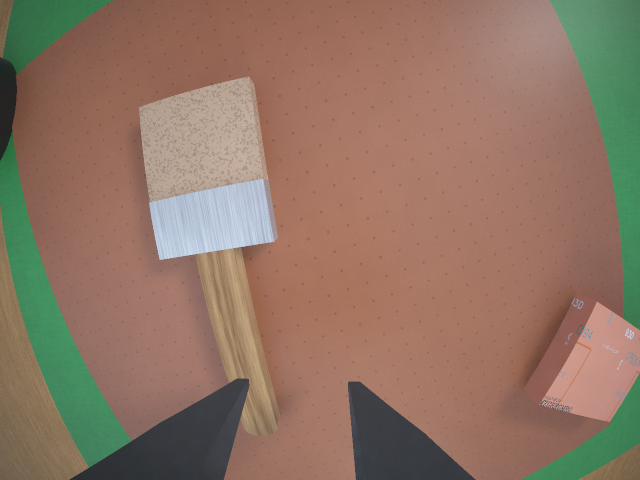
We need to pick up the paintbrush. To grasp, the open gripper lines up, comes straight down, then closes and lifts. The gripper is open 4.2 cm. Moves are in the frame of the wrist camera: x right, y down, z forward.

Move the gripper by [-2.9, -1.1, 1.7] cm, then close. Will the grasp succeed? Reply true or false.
true

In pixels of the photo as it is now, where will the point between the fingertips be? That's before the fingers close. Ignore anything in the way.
[238, 345]
